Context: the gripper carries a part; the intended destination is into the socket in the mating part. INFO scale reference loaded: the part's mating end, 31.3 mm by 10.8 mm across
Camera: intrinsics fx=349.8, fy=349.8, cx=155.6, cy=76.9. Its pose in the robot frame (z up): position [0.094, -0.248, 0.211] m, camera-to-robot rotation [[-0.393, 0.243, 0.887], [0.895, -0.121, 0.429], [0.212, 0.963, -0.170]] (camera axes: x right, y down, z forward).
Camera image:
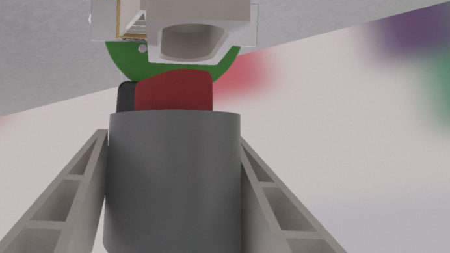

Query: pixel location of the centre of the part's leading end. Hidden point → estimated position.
(170, 78)
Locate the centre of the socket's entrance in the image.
(188, 46)
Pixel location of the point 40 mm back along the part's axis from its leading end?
(165, 242)
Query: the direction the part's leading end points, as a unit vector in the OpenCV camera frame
[0.03, -0.98, 0.17]
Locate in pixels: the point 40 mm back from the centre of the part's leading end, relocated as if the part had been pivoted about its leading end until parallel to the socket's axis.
(164, 242)
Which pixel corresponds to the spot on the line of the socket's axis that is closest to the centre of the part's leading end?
(188, 81)
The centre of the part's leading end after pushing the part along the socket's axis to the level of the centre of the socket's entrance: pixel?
(171, 43)
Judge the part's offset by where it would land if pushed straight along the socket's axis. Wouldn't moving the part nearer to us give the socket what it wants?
No
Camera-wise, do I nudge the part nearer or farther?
farther
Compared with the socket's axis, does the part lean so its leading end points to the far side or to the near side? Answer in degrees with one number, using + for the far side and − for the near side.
-1
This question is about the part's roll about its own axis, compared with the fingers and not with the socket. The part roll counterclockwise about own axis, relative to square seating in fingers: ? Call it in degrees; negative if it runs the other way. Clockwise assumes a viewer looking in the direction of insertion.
-23
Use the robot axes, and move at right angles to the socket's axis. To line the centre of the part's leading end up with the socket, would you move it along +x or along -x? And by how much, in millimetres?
+x, 1 mm
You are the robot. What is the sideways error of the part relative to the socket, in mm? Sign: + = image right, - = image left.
-5 mm
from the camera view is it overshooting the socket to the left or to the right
to the left
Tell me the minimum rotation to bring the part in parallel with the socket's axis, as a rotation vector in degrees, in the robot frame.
[0, 0, 0]
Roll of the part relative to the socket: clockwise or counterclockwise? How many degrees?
Clockwise, 23 deg
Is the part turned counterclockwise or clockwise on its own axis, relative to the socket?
Clockwise
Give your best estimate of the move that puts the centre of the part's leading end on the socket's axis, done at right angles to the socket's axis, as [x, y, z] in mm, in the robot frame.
[0.6, 5.6, 1.3]
